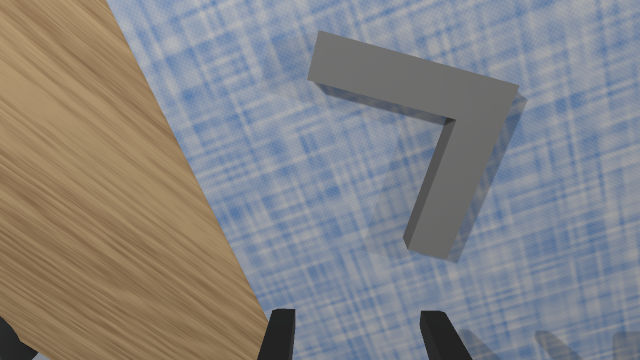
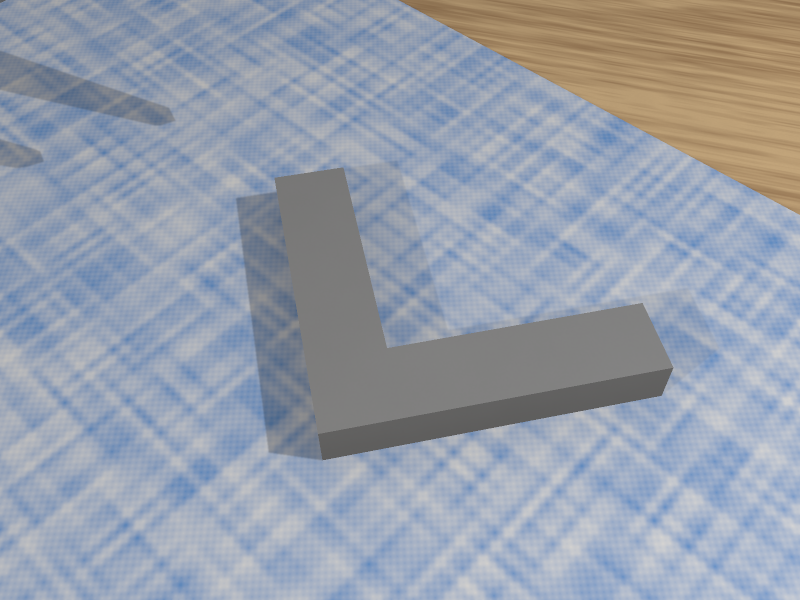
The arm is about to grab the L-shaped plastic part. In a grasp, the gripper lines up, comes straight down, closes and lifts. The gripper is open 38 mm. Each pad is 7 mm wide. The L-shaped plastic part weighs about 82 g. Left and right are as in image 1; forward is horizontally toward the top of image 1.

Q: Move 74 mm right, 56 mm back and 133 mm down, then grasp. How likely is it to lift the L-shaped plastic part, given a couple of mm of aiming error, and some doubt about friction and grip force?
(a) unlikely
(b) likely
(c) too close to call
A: a
